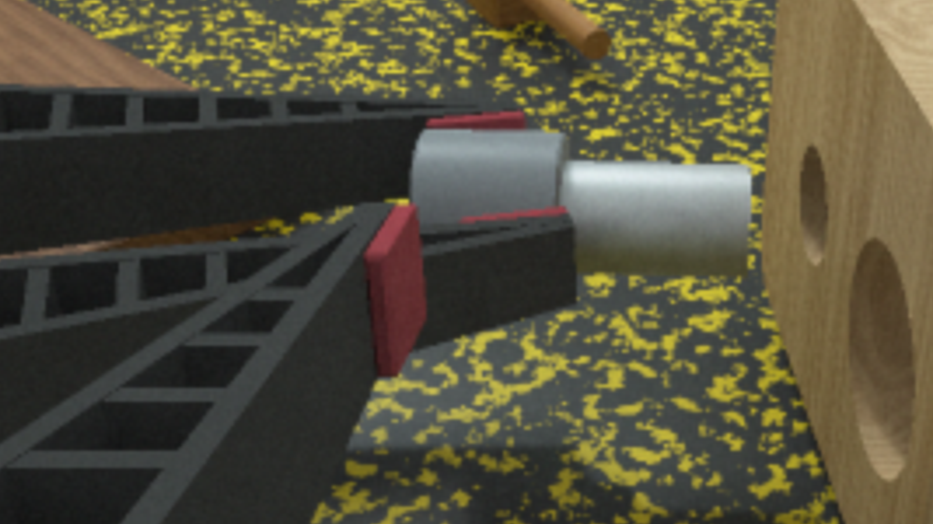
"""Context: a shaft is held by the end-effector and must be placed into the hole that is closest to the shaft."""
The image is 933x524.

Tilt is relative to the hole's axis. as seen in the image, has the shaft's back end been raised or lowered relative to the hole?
it's been raised.
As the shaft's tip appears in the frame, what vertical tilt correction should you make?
Tip tilted up
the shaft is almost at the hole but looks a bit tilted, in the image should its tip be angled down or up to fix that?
its tip should be angled up.
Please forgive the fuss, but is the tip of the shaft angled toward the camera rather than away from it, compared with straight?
Yes
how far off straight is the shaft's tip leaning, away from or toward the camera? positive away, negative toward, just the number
-7.9°
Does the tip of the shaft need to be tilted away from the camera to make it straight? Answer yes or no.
yes
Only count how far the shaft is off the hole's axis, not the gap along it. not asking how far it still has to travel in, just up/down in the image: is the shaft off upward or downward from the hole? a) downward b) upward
a
